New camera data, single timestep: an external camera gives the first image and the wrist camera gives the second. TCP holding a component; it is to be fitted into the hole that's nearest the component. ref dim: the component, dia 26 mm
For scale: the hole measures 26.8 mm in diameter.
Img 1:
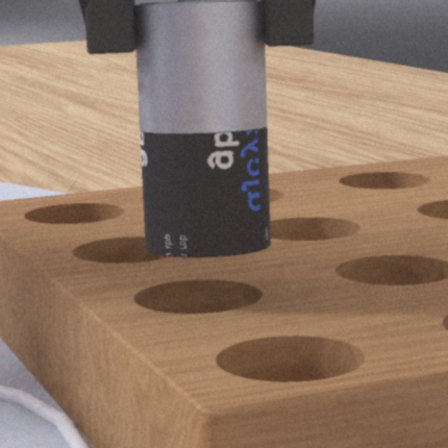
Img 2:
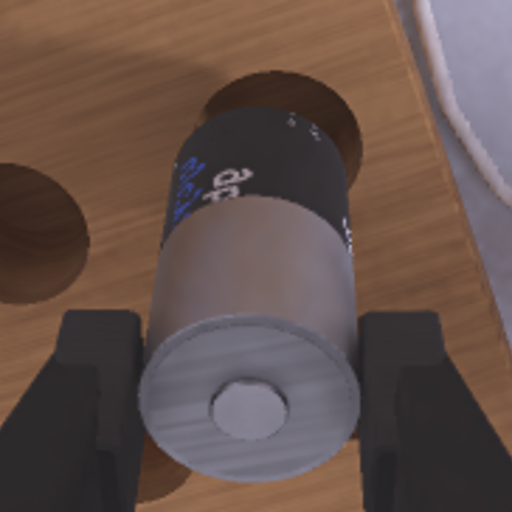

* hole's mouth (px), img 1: (198, 296)
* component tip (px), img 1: (208, 248)
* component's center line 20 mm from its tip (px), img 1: (204, 151)
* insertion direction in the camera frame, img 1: [0.02, 0.96, 0.27]
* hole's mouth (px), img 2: (276, 150)
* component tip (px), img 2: (259, 182)
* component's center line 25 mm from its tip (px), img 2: (254, 280)
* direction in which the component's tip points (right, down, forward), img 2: [0.01, -0.44, 0.90]
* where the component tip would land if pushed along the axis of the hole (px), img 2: (261, 154)
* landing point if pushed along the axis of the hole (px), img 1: (209, 294)
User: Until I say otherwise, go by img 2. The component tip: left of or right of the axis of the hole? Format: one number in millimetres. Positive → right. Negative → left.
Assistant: -2.4
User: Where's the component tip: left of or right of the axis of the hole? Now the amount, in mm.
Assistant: left, 2.4 mm
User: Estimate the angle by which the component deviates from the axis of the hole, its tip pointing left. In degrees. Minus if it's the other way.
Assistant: +0.4
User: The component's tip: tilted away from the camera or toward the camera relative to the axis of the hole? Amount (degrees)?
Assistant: toward, 4.2°
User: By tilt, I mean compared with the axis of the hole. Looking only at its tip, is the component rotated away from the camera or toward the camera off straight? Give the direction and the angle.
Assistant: Toward the camera, 4.2°
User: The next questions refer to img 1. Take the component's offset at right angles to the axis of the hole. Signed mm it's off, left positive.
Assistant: -2.4 mm
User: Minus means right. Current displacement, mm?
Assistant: -2.4 mm
